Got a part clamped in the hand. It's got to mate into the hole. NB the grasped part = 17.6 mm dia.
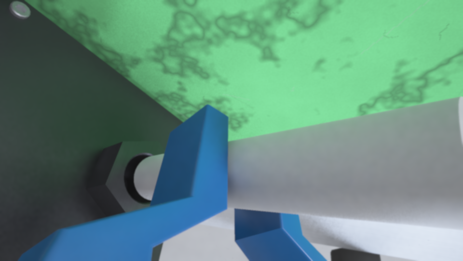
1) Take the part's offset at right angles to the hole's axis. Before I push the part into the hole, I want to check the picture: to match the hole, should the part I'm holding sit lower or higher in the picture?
higher

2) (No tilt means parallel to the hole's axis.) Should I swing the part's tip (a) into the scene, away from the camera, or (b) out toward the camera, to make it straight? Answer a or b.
b

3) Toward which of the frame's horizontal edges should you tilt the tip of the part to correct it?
Toward the bottom edge

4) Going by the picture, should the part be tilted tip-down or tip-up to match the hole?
tip-down
